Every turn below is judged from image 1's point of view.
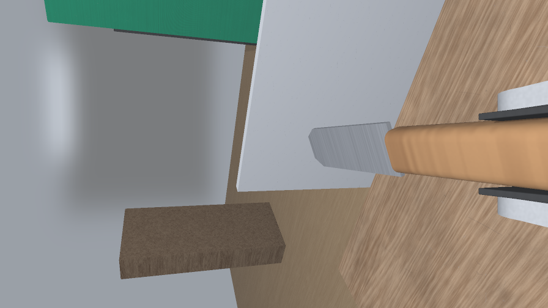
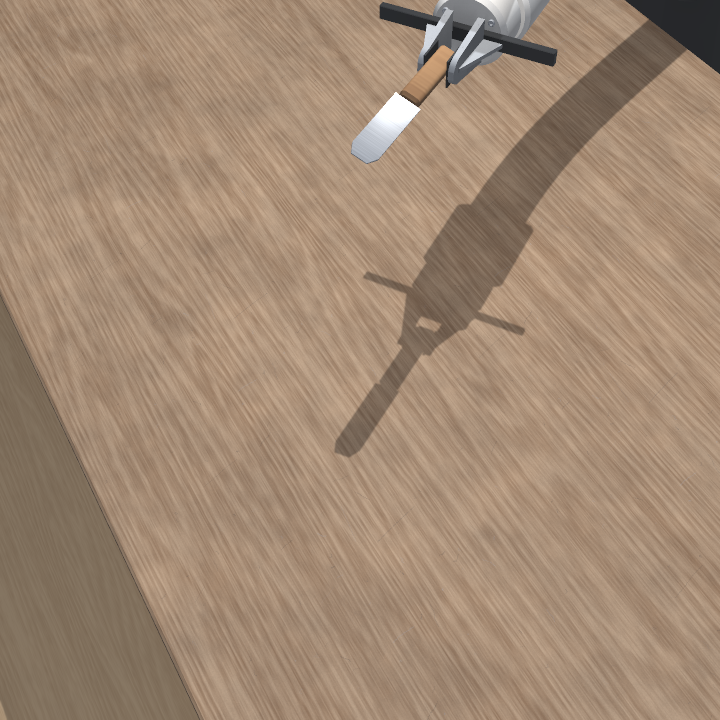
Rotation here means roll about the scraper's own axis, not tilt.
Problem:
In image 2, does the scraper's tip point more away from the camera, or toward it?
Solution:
Toward

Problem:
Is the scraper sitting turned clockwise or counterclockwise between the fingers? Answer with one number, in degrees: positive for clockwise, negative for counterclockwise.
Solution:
-20

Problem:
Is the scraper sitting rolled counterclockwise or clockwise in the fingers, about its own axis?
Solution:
Counterclockwise
